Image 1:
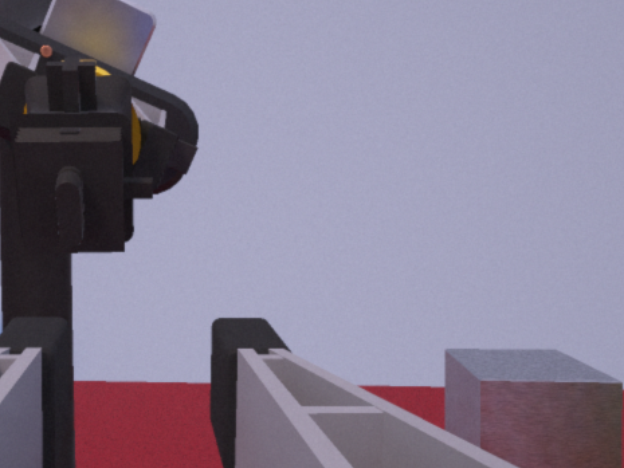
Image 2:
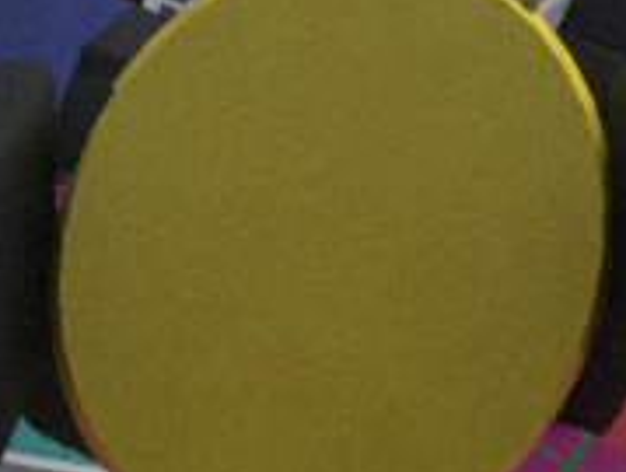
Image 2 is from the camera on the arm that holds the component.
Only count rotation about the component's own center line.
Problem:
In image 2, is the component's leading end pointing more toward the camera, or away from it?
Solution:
away
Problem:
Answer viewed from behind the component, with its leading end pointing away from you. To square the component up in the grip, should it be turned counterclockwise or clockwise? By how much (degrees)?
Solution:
counterclockwise, 25°
